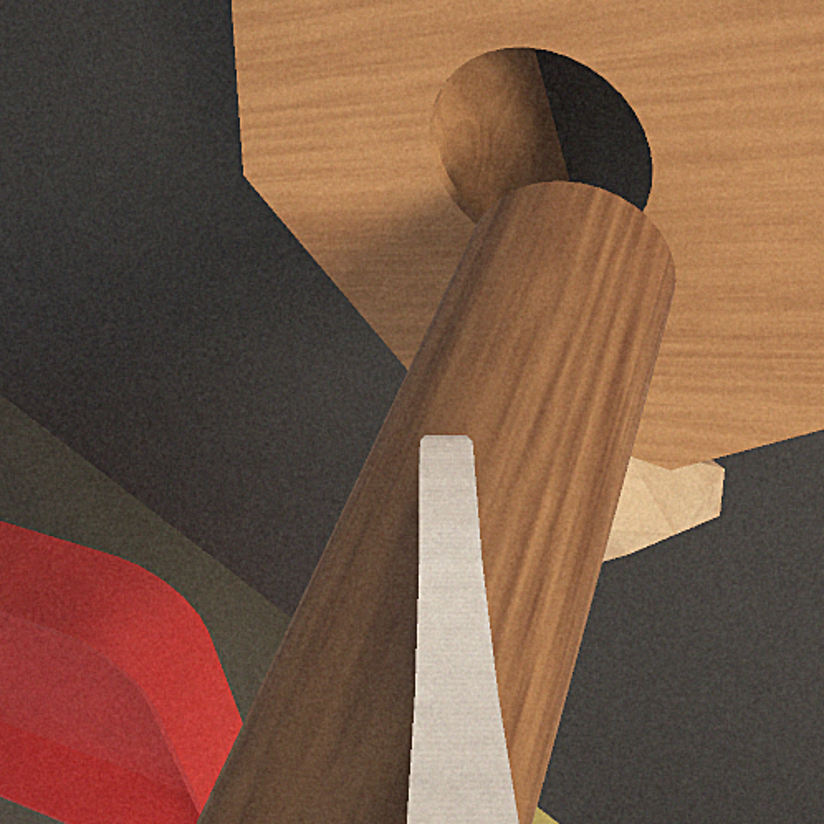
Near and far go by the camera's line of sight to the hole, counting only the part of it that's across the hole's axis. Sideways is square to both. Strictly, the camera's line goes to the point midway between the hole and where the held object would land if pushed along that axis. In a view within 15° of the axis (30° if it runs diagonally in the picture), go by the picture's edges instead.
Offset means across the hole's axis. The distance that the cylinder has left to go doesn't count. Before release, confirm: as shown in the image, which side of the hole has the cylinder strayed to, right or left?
Right
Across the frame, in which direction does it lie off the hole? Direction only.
right
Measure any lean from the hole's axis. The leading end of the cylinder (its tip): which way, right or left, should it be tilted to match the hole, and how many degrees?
Right, 6°
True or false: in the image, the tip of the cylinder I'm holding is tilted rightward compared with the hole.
False
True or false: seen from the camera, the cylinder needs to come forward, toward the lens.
True
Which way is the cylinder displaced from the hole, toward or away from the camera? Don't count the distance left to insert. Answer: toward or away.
away
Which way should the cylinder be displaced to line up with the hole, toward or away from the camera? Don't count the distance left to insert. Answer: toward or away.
toward
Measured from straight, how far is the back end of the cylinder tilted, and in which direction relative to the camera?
4°, toward the camera
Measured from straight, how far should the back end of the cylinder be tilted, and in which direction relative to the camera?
4°, away from the camera
